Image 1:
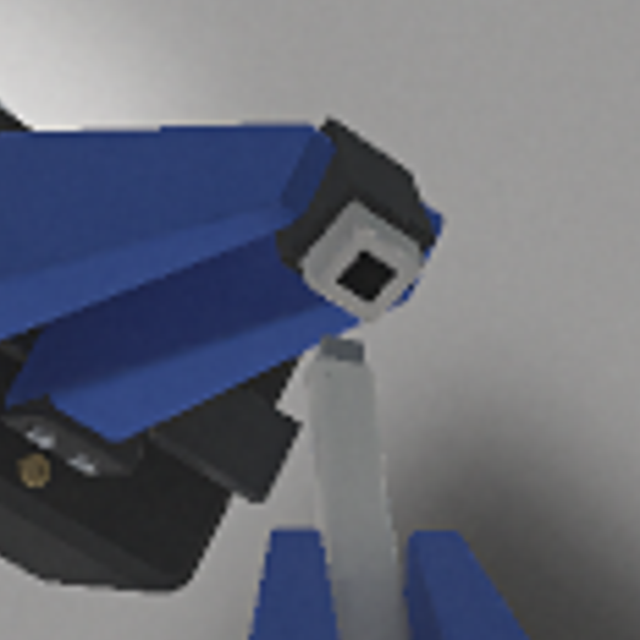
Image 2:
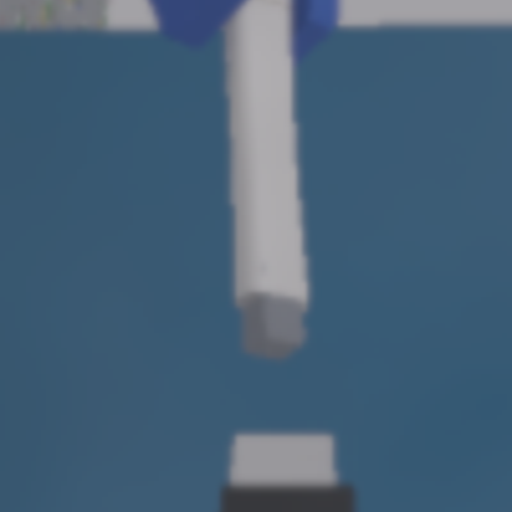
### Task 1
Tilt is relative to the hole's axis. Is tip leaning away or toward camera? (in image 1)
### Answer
toward

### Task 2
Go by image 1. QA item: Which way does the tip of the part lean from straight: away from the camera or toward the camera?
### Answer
The tip leans 3° toward the camera.

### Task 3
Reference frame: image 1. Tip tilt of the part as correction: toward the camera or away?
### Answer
As correction, the tip should be tilted 3° away from the camera.

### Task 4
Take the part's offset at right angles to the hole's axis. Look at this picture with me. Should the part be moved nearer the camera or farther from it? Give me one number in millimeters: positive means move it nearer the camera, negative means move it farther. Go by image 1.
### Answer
+3 mm

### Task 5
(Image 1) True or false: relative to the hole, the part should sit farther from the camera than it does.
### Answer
False

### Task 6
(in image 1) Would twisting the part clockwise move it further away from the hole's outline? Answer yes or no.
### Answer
No

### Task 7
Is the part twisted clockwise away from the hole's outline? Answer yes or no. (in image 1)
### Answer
No

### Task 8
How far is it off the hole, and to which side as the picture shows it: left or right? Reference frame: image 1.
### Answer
5 mm to the left

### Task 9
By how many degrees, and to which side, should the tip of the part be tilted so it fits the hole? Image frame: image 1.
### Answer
5° to the left

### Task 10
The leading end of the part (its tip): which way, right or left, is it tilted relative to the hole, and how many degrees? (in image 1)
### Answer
Right, 5°

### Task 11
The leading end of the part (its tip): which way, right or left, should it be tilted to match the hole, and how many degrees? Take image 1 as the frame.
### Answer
Left, 5°
